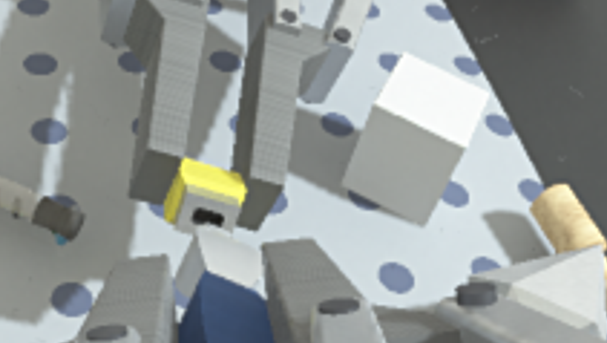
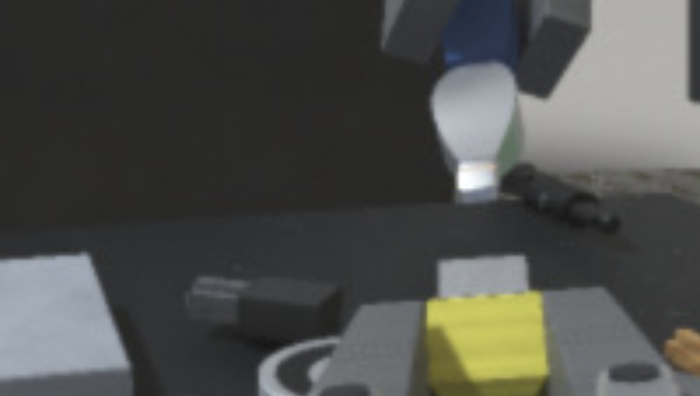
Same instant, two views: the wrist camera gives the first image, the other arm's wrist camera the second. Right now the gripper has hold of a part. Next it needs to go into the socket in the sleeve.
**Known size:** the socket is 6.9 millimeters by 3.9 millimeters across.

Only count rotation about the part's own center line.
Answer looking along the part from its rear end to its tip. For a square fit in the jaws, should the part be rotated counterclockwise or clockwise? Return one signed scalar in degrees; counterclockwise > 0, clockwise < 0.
31
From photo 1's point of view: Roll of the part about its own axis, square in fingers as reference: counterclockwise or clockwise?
clockwise
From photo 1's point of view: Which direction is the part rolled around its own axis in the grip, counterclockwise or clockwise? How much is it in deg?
clockwise, 31°
